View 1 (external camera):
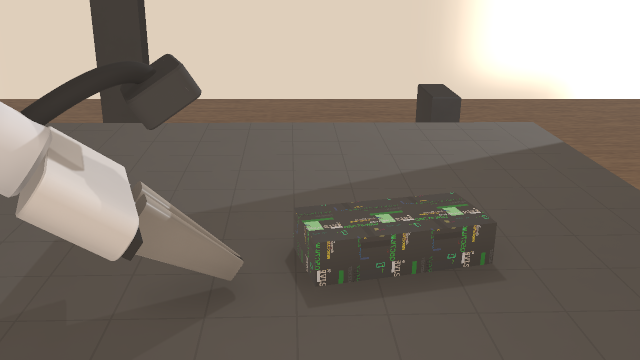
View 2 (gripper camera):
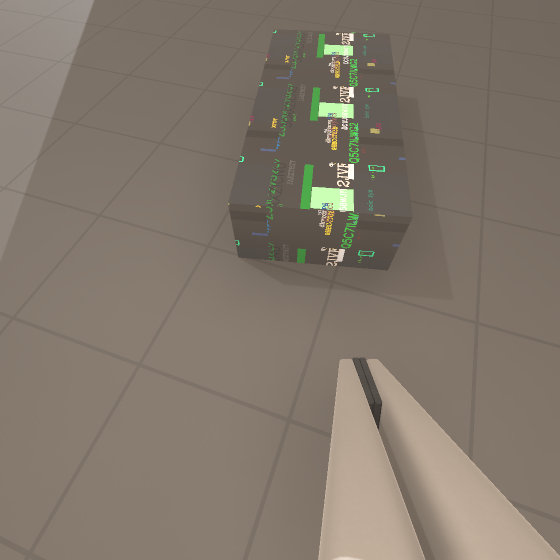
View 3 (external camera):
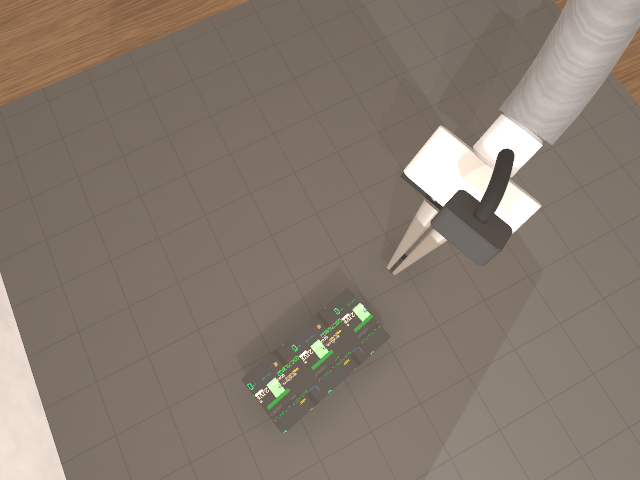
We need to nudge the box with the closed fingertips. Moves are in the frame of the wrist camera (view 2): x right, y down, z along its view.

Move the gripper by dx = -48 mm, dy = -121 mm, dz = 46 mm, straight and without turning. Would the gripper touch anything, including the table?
Yes
